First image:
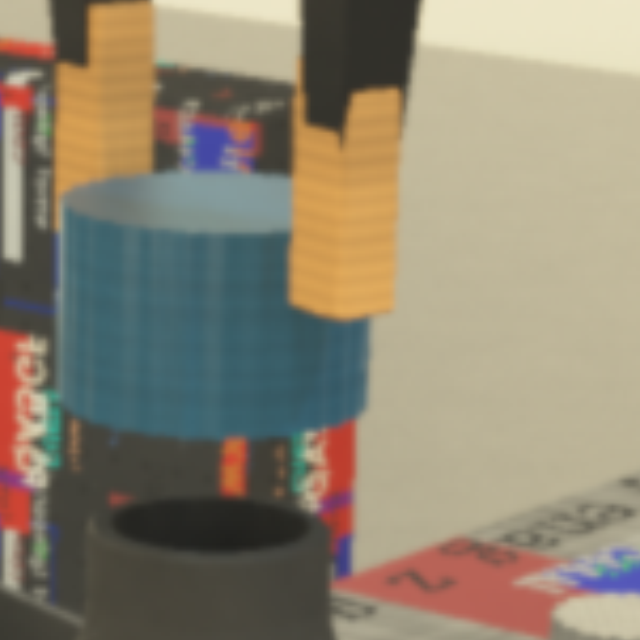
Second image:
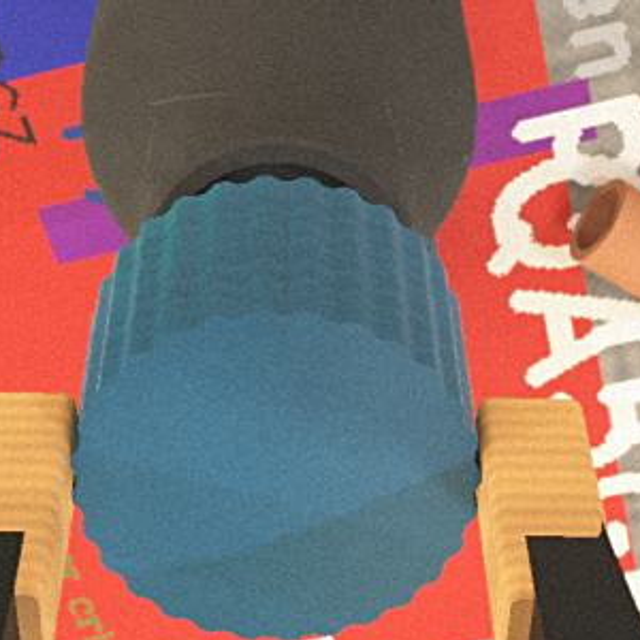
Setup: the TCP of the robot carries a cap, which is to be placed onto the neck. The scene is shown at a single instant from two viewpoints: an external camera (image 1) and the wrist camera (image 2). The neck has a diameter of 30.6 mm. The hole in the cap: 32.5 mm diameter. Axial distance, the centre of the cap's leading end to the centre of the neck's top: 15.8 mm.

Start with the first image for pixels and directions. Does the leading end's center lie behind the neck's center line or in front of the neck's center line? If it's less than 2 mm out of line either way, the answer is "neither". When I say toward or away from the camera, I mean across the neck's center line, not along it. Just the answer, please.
neither
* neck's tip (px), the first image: (210, 524)
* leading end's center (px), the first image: (213, 400)
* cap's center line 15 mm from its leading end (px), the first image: (215, 280)
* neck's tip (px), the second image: (278, 267)
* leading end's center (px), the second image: (277, 344)
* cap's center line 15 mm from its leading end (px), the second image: (276, 428)
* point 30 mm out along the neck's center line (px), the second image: (277, 423)
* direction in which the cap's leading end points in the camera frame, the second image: [-0.02, -0.65, 0.76]
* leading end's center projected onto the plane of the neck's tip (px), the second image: (278, 267)
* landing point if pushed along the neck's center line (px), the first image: (210, 524)
